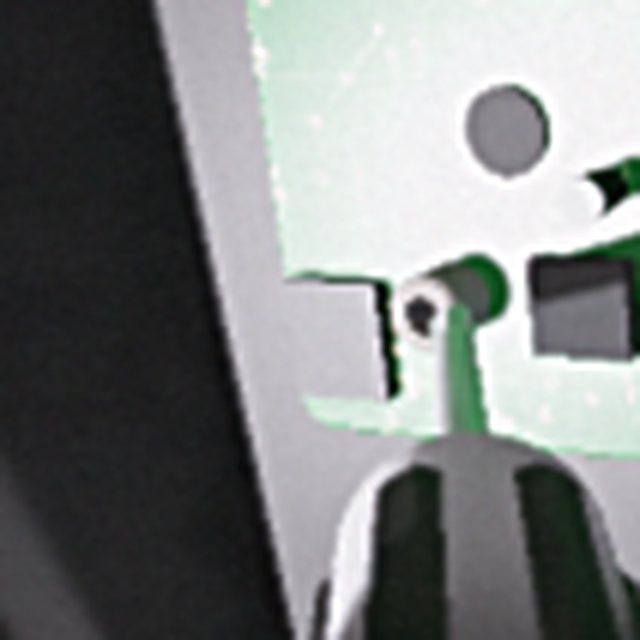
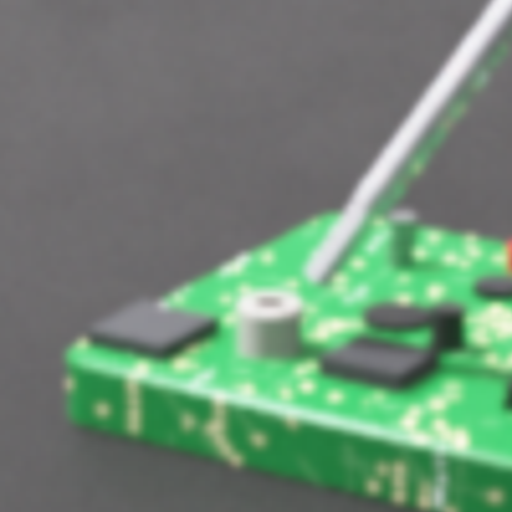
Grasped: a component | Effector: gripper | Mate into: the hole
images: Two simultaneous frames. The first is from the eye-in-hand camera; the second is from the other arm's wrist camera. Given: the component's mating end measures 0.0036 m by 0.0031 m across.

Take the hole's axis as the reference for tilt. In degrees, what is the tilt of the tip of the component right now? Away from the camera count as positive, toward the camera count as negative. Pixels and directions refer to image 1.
+32°

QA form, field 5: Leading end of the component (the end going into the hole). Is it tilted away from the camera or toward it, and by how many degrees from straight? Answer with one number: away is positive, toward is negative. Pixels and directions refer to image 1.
32°

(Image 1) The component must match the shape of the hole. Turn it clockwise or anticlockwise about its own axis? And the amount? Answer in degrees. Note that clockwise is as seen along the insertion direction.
Can't tell exactly from this view: probably between 48° clockwise and 12° clockwise. I'd look again from closer, or from another side.

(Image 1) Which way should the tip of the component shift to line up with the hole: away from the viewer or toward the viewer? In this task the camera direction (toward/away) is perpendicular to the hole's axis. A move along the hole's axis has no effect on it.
away
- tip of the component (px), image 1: (453, 323)
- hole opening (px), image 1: (422, 316)
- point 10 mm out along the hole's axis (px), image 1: (356, 352)
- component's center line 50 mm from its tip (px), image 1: (468, 486)
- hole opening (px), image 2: (270, 301)
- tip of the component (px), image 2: (317, 278)
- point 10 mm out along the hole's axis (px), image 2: (271, 208)
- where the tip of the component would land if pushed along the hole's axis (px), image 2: (317, 308)
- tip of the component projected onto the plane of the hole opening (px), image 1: (474, 311)
